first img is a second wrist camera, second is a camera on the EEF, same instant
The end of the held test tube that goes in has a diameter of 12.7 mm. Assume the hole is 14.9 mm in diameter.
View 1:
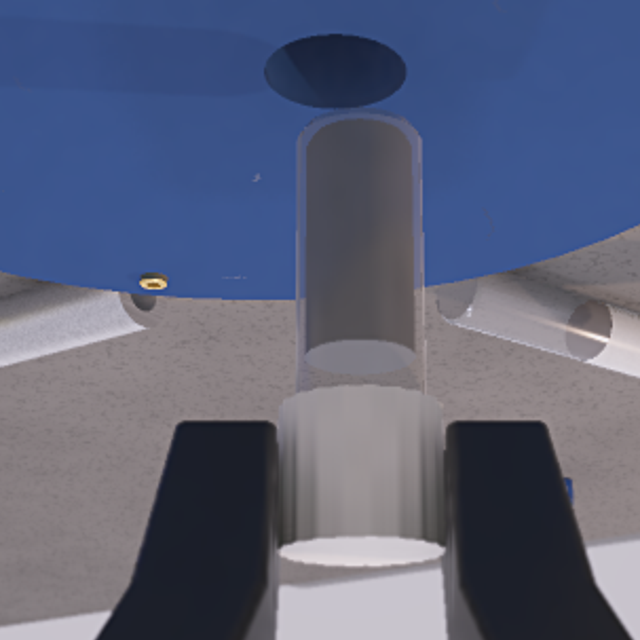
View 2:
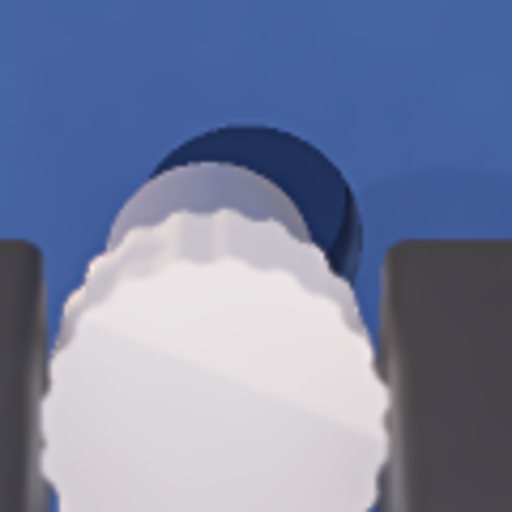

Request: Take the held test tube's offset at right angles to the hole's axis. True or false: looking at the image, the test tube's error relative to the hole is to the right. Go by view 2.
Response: False
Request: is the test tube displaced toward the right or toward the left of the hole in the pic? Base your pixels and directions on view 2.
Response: toward the left
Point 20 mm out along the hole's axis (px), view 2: (253, 300)
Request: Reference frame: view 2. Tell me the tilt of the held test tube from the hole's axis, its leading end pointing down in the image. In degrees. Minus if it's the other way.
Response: 0
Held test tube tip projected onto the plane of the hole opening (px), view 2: (208, 243)
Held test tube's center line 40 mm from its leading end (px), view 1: (361, 517)
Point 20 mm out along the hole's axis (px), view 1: (335, 251)
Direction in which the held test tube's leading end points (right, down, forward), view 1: [0.00, -0.97, 0.26]
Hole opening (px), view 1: (335, 73)
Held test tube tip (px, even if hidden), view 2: (209, 263)
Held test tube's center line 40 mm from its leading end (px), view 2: (213, 414)
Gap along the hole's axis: 7 mm
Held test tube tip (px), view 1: (359, 134)
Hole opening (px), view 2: (246, 240)
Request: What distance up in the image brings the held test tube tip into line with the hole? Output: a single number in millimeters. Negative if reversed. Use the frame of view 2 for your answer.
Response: 0
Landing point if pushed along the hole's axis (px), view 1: (358, 72)
